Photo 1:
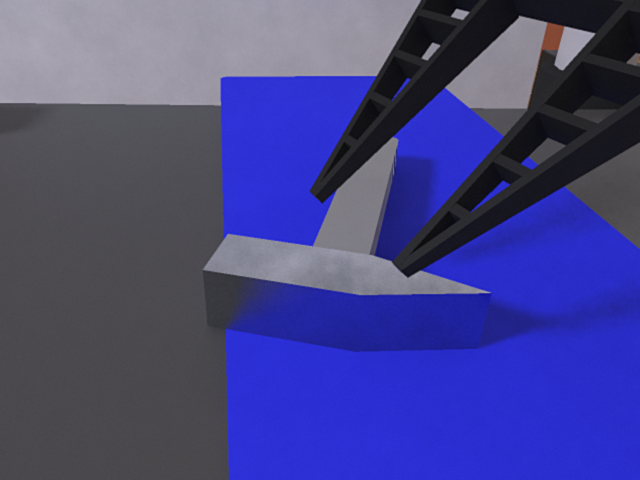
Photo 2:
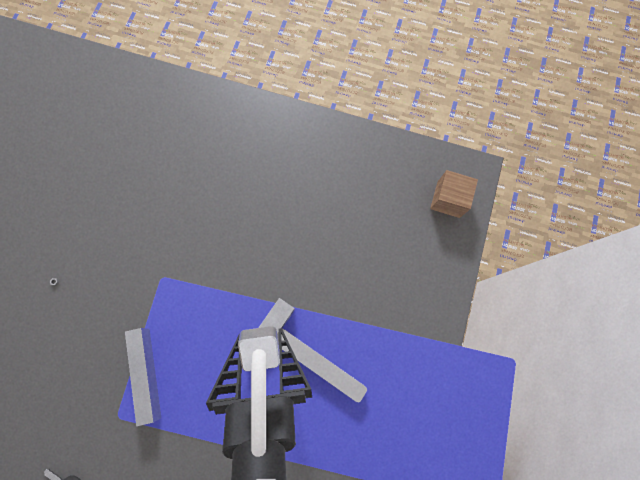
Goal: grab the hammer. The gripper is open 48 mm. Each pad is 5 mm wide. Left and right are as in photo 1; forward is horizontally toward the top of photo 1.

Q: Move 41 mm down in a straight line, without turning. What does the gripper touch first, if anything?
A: The hammer
